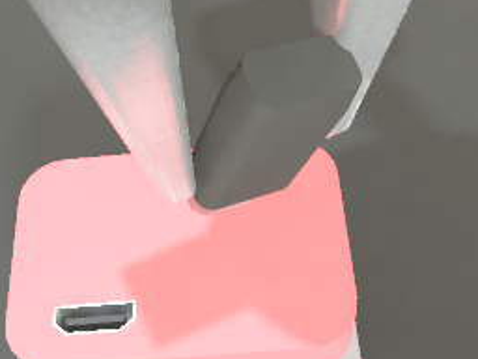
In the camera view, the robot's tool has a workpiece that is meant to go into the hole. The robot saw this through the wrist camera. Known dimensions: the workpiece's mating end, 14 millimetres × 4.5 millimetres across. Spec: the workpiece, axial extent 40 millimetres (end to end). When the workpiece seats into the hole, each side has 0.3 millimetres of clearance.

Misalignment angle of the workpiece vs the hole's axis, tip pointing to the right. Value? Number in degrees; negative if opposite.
-16
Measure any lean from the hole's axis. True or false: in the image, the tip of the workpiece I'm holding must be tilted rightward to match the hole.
True
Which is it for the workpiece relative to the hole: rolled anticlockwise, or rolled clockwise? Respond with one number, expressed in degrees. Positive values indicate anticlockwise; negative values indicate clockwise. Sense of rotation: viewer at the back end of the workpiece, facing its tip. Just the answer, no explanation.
+22
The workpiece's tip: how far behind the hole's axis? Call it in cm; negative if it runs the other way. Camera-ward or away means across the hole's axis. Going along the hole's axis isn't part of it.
+1.13
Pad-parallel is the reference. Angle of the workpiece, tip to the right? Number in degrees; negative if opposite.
-15
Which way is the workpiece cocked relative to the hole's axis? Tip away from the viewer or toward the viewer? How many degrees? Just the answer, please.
Away, 14 degrees
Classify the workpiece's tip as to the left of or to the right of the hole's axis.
Right
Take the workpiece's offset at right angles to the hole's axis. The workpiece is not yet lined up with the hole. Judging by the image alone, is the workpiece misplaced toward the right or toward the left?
Toward the right
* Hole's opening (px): (94, 318)
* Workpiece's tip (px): (223, 198)
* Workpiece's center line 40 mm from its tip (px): (303, 71)
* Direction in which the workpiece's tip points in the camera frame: [-0.27, 0.32, 0.91]
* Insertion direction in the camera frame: [0.07, 0.46, 0.89]
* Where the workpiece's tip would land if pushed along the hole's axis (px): (227, 222)
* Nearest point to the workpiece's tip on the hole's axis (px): (82, 298)
